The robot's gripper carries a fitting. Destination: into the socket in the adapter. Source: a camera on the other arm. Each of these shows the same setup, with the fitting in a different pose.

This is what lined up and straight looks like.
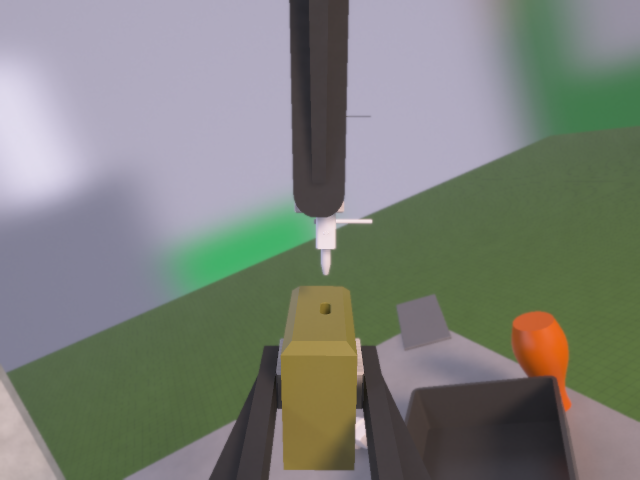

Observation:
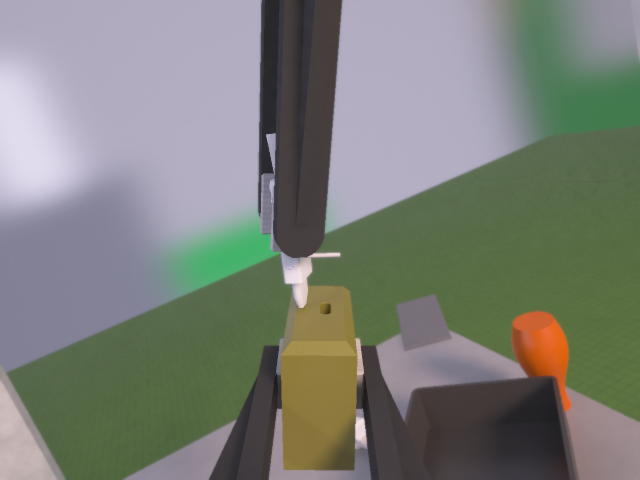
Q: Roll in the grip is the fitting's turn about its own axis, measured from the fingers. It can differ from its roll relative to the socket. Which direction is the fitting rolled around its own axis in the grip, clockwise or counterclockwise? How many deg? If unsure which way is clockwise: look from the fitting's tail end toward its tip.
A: Clockwise, 31°
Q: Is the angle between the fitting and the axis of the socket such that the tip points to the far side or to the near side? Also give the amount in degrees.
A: Near side, 3°
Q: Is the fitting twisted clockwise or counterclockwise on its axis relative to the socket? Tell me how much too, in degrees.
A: Clockwise, 14°
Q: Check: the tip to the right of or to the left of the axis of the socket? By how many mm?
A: Left, 6.3 mm
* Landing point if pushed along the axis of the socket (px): [302, 307]
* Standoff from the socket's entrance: 0.7 mm

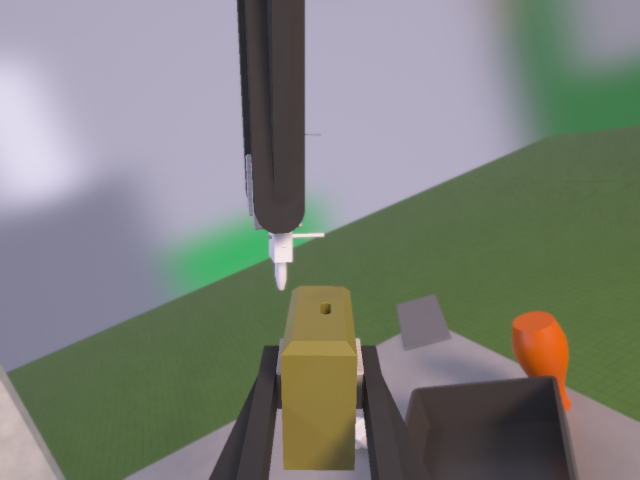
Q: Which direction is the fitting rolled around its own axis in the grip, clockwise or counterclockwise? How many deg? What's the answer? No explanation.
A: 0°
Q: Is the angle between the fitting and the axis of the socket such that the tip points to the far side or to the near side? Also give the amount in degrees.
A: Near side, 6°
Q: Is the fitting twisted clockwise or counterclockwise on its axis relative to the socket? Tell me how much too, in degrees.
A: Counterclockwise, 14°
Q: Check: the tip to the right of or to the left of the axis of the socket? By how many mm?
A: Left, 12.0 mm
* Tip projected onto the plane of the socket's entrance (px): [281, 308]
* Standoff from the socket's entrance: 6.0 mm

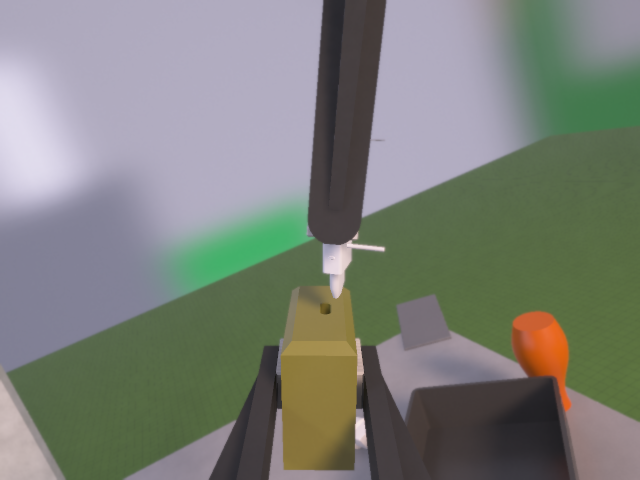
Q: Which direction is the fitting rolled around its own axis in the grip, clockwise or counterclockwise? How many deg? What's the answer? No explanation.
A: Clockwise, 17°
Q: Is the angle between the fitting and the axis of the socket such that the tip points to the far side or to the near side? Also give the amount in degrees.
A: Far side, 3°
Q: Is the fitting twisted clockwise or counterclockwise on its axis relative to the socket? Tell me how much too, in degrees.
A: Clockwise, 17°
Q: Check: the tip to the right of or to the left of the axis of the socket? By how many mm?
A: Right, 3.1 mm
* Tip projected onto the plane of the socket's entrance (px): [337, 314]
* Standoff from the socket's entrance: 5.6 mm

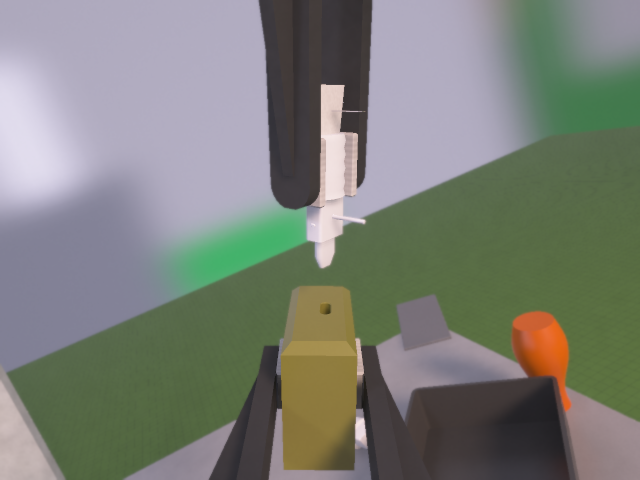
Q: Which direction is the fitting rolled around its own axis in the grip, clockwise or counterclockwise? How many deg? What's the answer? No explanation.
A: 0°
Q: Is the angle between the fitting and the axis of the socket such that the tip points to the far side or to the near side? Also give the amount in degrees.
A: Far side, 1°
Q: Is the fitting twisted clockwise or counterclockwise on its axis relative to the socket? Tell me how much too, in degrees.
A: Clockwise, 34°
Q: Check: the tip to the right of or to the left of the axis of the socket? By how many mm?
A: Left, 0.2 mm
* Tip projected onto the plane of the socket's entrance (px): [324, 305]
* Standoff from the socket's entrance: 11.7 mm

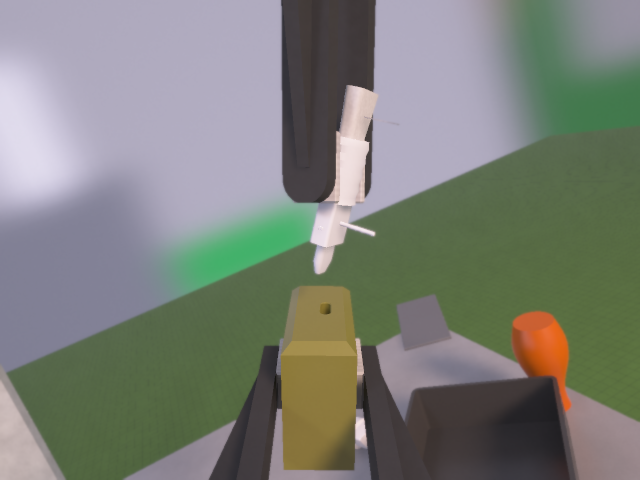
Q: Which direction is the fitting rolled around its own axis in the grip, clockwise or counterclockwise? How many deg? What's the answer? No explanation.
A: Counterclockwise, 2°
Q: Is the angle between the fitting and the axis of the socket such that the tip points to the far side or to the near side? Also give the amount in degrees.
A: Near side, 3°
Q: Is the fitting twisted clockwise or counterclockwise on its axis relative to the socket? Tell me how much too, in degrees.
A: Clockwise, 28°
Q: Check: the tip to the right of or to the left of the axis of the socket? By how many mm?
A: Left, 1.5 mm
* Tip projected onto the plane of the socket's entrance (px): [319, 313]
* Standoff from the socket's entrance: 11.7 mm

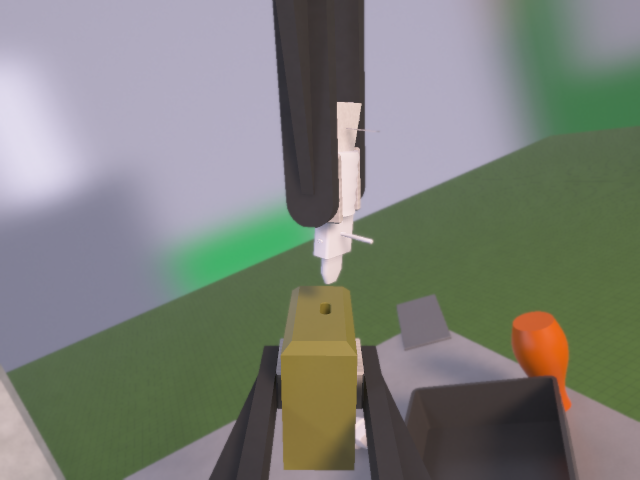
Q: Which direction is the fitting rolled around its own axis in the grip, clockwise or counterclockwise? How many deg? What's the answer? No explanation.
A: Clockwise, 17°
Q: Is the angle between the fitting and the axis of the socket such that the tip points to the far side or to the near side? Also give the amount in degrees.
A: 0°
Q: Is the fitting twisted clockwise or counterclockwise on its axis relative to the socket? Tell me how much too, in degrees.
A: Clockwise, 38°
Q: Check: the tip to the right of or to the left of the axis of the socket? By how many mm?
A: Right, 1.3 mm
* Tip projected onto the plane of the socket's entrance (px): [330, 308]
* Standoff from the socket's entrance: 7.8 mm

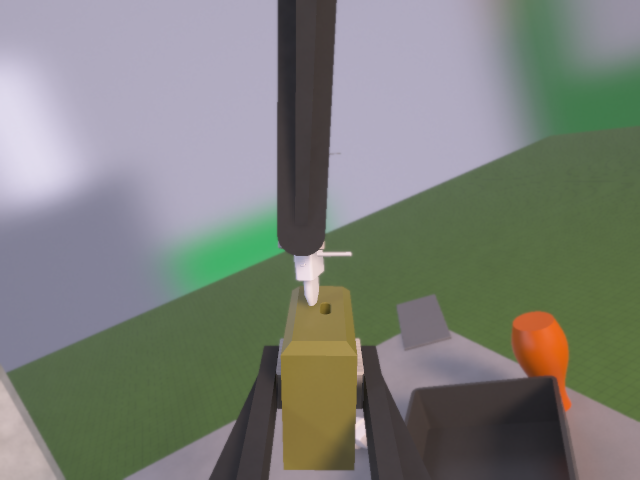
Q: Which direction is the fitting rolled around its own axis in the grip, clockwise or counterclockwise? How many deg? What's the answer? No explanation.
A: Clockwise, 18°
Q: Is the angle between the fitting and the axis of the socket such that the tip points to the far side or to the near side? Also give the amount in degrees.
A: Near side, 6°
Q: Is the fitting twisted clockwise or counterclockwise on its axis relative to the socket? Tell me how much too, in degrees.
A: Clockwise, 17°
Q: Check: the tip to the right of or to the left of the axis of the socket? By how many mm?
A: Left, 3.4 mm
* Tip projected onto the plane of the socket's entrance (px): [313, 304]
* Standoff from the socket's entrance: 0.3 mm
